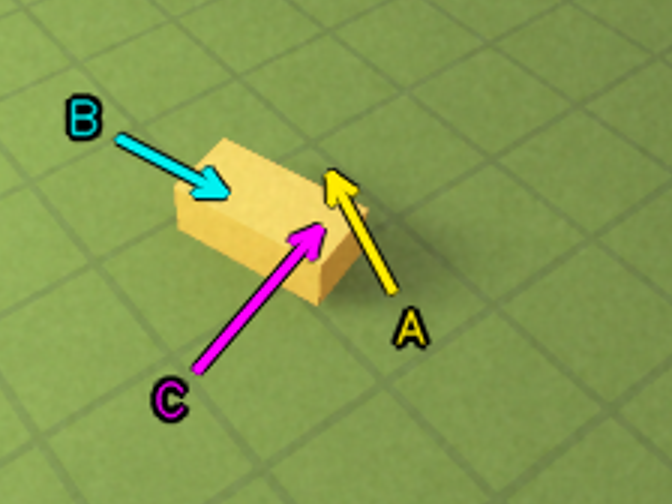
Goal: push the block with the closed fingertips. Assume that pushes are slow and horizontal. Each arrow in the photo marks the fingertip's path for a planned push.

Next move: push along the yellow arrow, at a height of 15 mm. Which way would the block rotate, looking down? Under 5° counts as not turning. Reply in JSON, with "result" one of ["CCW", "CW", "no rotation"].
{"result": "CCW"}
